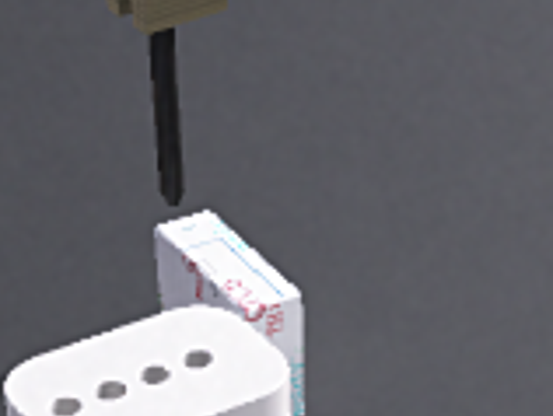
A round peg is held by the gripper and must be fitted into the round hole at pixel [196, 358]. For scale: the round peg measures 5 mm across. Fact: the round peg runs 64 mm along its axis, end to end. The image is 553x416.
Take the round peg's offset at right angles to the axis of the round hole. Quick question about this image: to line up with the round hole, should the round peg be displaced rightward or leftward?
It should be displaced rightward.

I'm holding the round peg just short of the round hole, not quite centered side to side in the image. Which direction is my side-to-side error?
Leftward.

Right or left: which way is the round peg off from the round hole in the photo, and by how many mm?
Left, 2.7 mm

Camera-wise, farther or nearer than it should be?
Farther
